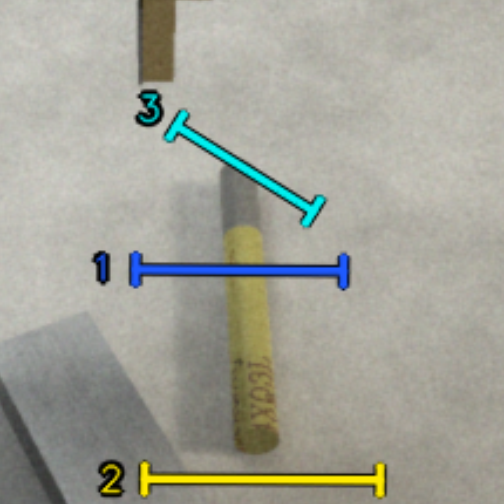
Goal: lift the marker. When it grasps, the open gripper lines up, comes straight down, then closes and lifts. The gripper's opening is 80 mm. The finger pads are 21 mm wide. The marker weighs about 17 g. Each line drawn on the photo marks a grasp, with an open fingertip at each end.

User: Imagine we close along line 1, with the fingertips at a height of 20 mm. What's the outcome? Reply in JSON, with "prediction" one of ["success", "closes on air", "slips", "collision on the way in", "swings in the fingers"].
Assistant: {"prediction": "closes on air"}
